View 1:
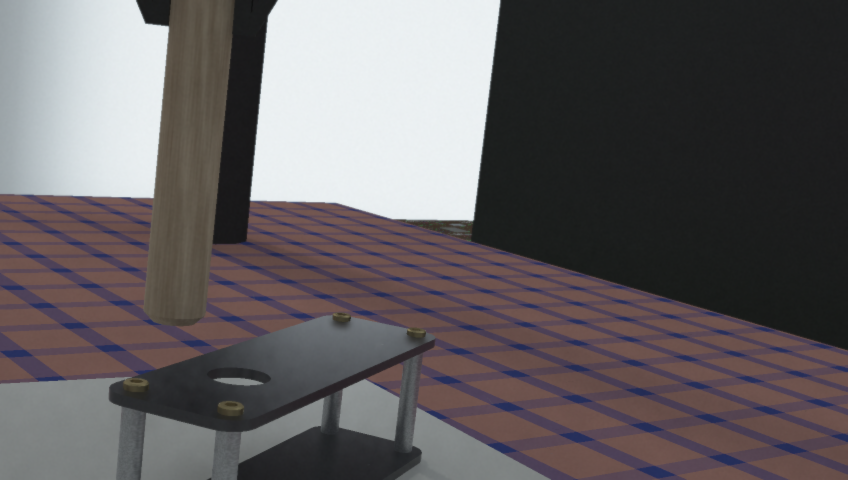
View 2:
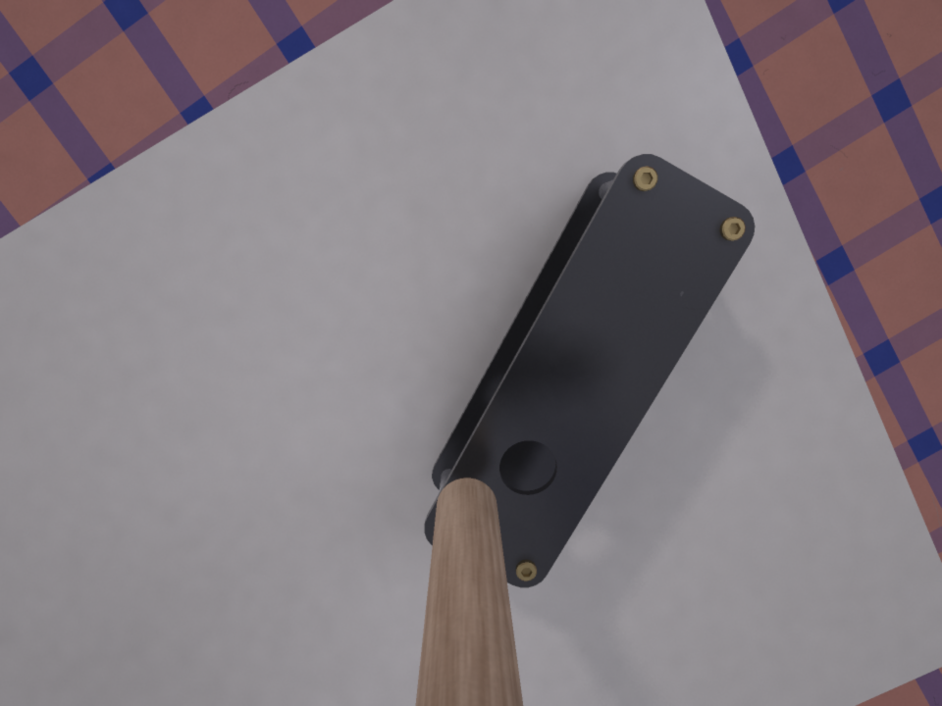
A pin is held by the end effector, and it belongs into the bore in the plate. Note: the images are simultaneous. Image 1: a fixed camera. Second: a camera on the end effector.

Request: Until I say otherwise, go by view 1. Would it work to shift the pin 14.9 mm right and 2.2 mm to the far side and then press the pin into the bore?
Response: Yes. It's already straight, so go ahead.
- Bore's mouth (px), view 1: (239, 376)
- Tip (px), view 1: (173, 321)
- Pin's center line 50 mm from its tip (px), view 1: (195, 86)
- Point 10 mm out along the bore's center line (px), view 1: (243, 331)
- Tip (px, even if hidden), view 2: (466, 502)
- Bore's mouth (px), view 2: (528, 468)
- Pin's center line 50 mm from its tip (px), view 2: (468, 666)
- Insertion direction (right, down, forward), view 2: [-0.01, -0.19, 0.98]
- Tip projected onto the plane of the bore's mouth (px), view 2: (466, 480)
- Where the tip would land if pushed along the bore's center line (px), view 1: (169, 374)
